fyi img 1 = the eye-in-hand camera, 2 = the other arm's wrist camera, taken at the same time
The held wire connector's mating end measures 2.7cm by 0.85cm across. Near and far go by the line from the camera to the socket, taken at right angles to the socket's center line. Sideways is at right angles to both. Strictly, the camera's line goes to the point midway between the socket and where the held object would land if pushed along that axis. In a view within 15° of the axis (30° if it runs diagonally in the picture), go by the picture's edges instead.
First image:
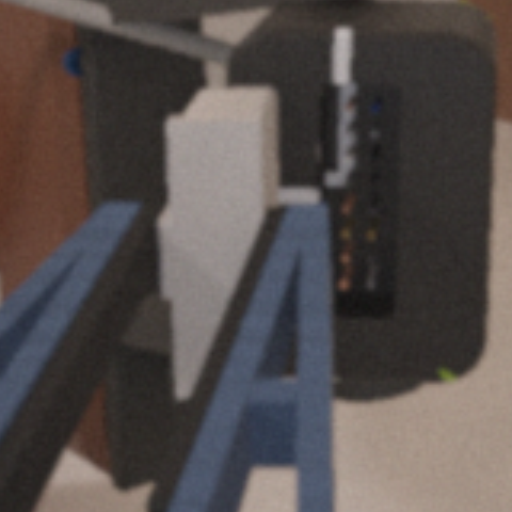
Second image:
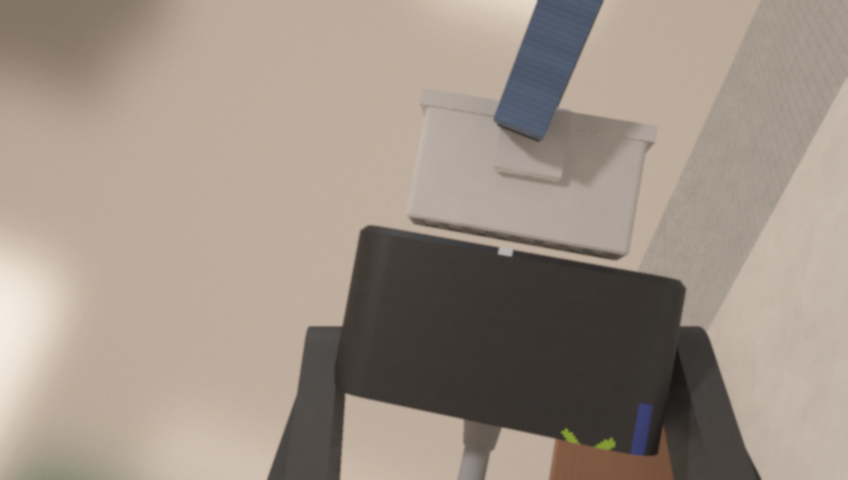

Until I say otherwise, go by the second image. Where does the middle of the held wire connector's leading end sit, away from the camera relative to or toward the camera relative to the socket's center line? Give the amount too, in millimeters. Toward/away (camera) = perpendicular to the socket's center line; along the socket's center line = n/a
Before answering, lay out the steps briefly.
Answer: The second image: leading end at [514, 239], socket at [513, 253]
The first image: leading end at [240, 205], socket at [358, 201]
Let g be the gap along the axis, d the offset away from the second image's camera, and s the offset to the right in the second image
s ≈ -0.2 mm
In the second image it looks 1.8 mm out along the axis: 1.0 g - 0.03 d = 1.8
In the first image it looks -12.4 mm across the axis (right is positive): 0.95 d + 0.31 s = -12.4
Solving: g = 1.4 mm, d = -13.0 mm
Answer: toward, 13.0 mm
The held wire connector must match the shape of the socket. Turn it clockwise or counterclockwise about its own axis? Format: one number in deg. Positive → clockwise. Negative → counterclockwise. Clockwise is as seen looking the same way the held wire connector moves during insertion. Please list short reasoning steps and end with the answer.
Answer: Across its leading end, its midline runs from [408, 219] to [623, 258]
Matched to the socket, that would run from [408, 220] to [624, 258]
So it's rolled about 2° counterclockwise
Answer: 2
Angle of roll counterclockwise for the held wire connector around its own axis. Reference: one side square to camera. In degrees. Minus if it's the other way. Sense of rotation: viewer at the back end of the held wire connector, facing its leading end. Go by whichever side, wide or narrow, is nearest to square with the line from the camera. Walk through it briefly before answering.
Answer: Across its leading end, its midline runs from [408, 219] to [623, 258]
Square to the camera, that would run from [408, 219] to [623, 258]
So it's rolled about 0°
Answer: 0
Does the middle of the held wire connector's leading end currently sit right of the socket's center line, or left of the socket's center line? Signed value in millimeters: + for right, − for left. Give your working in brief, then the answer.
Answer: Leading end at [514, 239], socket at [513, 253]
Gap along the axis ≈ 1.4 mm
Pushed straight in, it lands at [512, 249]
Its miss has a component of 1.4 px left
Scale that way ≈ 7.61 px/mm
Offset = 1.4 / 7.61 = 0.2 mm
Answer: -0.2
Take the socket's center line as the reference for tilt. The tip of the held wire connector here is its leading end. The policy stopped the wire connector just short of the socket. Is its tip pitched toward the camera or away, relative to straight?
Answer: Its tip is pitched toward the camera.
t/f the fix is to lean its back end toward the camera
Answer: true
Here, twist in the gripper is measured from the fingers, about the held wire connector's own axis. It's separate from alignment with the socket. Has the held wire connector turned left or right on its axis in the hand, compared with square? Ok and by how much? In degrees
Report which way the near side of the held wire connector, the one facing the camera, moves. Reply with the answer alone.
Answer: 0°
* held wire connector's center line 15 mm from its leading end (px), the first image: [218, 256]
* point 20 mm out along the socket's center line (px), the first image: [334, 271]
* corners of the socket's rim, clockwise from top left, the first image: [320, 82], [402, 84], [395, 318], [315, 317]
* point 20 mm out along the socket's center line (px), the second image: [538, 114]
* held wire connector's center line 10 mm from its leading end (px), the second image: [528, 160]
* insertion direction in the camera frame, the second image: [-0.18, 0.98, -0.03]
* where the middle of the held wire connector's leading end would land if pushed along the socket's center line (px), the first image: [243, 200]
